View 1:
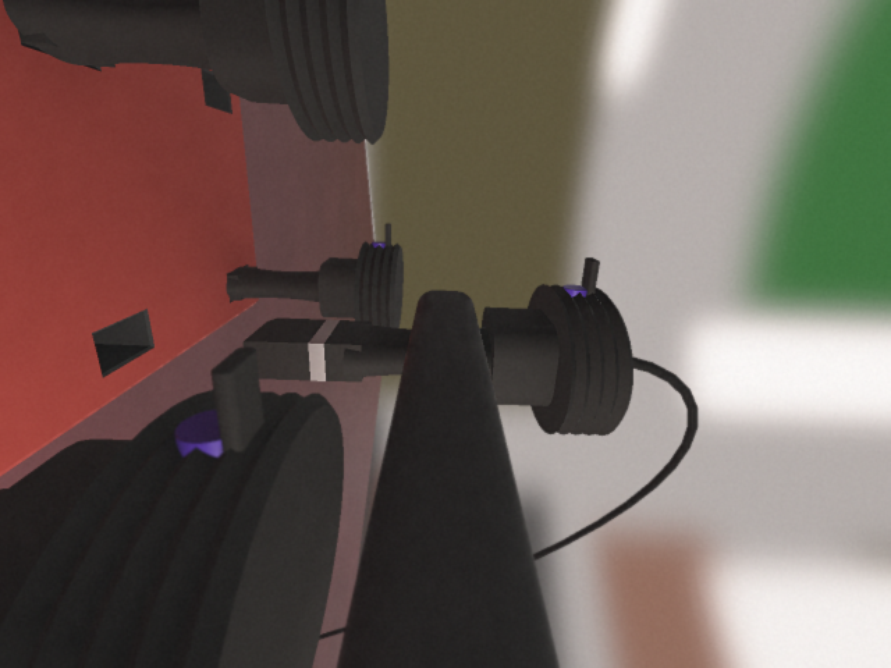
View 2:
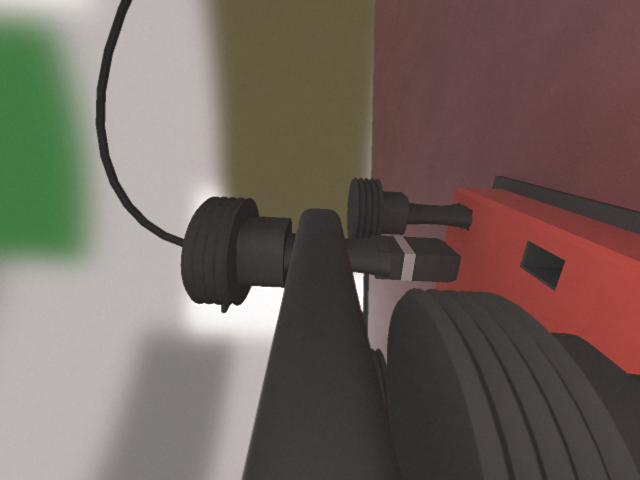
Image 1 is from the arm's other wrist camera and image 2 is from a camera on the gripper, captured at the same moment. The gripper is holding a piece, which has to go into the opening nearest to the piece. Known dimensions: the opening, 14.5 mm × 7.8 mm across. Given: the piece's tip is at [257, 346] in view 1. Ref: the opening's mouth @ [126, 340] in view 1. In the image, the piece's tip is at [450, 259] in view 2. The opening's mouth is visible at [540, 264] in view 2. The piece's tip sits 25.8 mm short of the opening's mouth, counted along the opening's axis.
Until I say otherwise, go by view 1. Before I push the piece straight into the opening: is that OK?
Yes. It's lined up and straight, so guide it straight in.
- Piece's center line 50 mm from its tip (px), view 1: [503, 354]
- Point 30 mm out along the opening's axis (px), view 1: [278, 346]
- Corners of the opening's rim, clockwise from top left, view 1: [94, 334], [146, 311], [152, 345], [104, 374]
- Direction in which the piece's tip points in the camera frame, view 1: [-1.00, -0.03, -0.04]
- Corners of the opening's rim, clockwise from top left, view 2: [528, 242], [563, 261], [553, 288], [521, 265]
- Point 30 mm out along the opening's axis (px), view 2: [435, 258]
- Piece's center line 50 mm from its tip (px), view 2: [275, 250]
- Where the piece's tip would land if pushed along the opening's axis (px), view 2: [540, 264]
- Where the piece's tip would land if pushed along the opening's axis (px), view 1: [126, 341]
